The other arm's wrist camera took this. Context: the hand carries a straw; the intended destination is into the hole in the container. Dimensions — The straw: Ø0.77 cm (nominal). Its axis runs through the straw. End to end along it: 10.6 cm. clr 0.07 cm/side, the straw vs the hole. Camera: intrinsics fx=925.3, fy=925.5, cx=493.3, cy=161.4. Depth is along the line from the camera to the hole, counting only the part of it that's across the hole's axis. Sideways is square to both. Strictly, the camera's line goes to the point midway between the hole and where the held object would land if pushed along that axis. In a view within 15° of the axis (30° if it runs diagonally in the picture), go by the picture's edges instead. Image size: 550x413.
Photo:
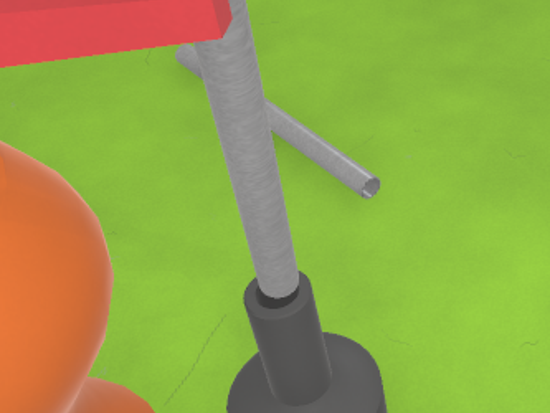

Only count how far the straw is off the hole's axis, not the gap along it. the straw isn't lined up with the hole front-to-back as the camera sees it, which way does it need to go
back, away from the camera
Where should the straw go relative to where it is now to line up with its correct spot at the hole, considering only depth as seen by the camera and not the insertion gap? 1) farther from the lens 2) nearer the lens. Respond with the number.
1
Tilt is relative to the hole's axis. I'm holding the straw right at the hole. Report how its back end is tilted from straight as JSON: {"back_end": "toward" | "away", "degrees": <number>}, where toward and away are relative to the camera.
{"back_end": "toward", "degrees": 14.3}
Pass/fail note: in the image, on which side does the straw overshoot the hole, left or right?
Right
